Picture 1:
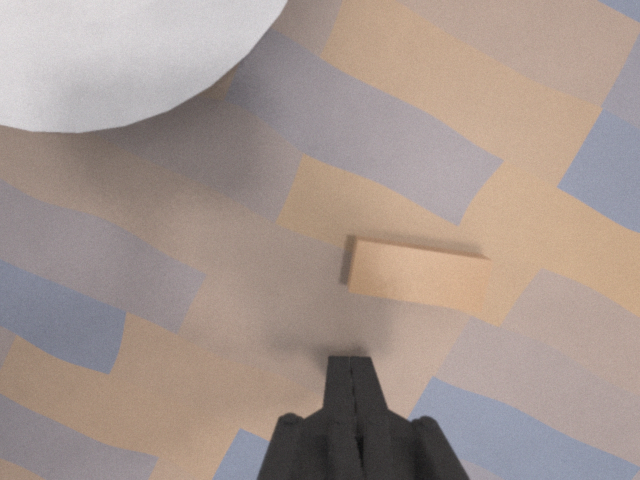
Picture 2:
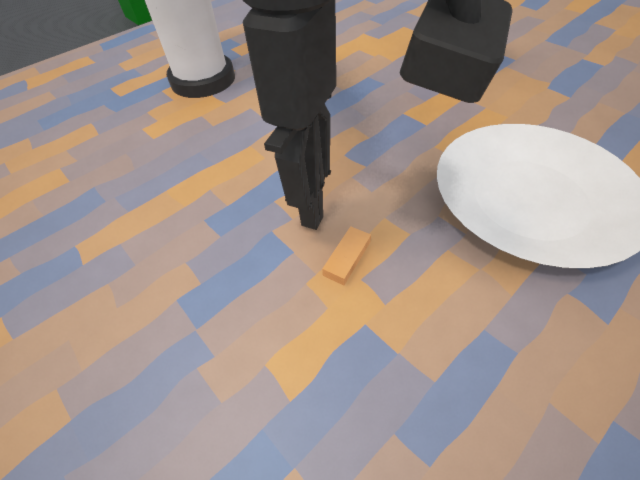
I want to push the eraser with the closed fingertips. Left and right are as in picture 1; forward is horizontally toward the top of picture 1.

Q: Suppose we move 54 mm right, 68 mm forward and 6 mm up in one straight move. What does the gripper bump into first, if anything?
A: The eraser

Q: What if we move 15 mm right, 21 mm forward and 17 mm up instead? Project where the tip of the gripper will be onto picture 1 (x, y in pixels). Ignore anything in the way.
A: [394, 345]
